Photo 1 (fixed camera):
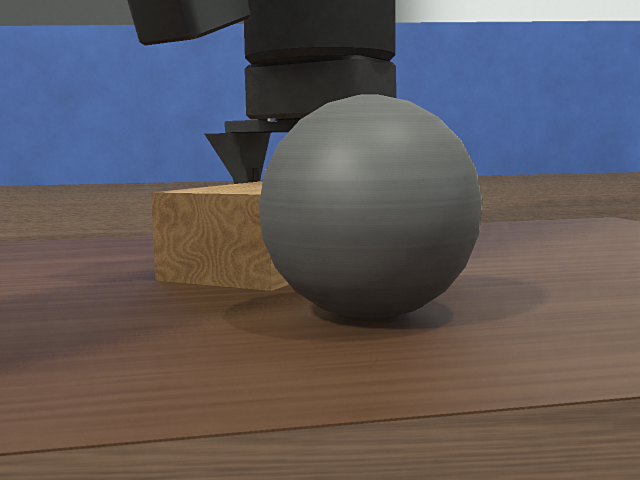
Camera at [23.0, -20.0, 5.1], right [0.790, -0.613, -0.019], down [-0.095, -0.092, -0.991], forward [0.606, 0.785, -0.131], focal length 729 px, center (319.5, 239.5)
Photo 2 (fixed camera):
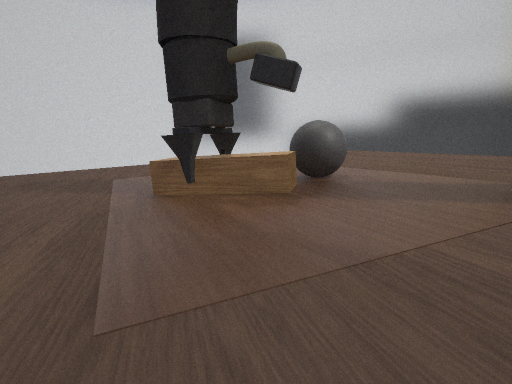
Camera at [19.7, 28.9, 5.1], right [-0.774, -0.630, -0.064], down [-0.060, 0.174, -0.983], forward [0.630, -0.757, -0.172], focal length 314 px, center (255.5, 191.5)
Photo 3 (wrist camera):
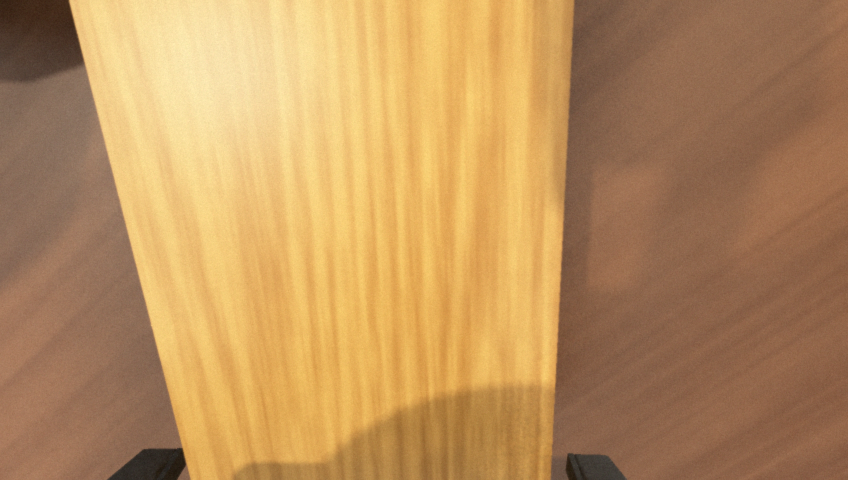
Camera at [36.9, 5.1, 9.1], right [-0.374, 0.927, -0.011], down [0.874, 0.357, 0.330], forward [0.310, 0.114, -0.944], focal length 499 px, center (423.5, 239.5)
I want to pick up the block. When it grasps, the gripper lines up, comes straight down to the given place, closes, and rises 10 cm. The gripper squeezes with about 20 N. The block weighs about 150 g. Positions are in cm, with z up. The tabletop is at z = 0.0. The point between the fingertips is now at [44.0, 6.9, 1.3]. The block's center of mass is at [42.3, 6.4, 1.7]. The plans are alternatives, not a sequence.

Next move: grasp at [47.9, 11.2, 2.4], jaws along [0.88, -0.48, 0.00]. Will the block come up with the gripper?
No

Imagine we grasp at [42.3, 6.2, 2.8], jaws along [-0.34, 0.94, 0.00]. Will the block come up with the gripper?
Yes

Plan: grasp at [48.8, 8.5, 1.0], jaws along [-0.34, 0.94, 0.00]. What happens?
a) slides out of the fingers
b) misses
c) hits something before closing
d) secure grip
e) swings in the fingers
d

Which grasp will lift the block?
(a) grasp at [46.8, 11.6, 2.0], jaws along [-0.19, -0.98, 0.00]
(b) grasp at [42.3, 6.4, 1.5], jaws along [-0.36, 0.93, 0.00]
(b)

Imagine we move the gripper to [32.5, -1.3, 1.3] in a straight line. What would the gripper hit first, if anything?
The block

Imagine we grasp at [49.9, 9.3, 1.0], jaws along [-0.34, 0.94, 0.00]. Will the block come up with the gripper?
No.
